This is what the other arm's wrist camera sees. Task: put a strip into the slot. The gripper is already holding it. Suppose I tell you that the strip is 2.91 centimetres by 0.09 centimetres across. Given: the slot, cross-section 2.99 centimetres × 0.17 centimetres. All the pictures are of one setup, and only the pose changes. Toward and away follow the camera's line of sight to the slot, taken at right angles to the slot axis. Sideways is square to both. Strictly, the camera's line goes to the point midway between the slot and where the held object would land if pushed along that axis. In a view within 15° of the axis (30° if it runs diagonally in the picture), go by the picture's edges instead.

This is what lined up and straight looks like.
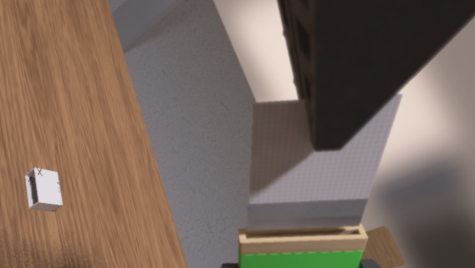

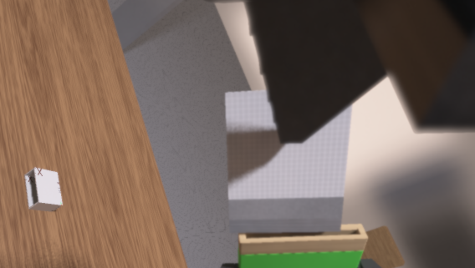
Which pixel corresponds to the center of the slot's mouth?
(301, 233)

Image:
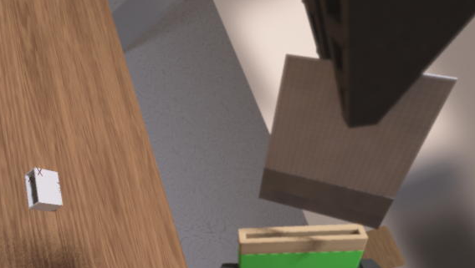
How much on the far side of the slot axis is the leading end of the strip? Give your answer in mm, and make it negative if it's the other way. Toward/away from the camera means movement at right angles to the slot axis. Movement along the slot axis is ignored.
-0.5
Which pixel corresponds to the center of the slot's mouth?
(301, 233)

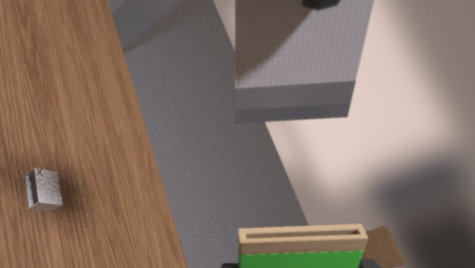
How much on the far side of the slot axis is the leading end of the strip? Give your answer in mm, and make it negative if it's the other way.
16.2
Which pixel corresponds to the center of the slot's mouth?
(301, 233)

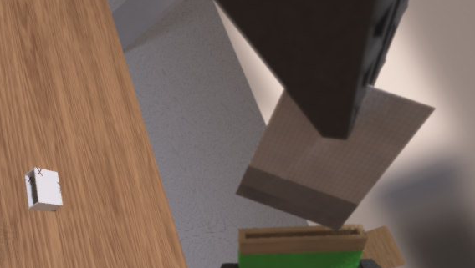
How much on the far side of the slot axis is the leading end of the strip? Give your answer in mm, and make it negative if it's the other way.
1.8
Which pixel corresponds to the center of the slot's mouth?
(301, 233)

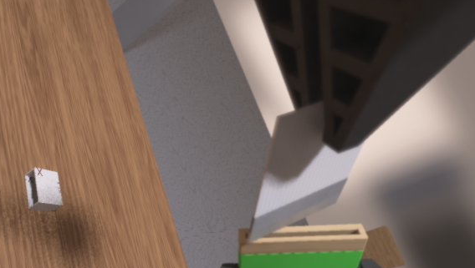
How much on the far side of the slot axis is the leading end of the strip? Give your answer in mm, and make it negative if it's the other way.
-1.0
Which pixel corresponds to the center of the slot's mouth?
(301, 233)

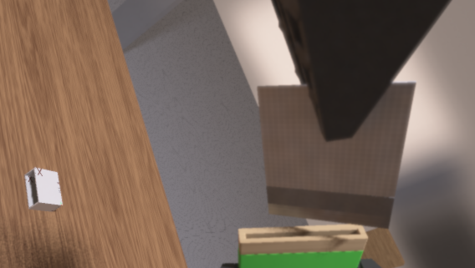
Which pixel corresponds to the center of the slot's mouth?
(301, 233)

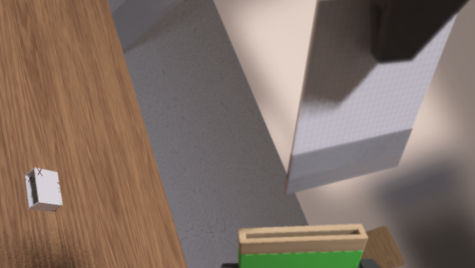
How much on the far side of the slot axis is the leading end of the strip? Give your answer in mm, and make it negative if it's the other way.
-1.2
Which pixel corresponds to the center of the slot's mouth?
(301, 233)
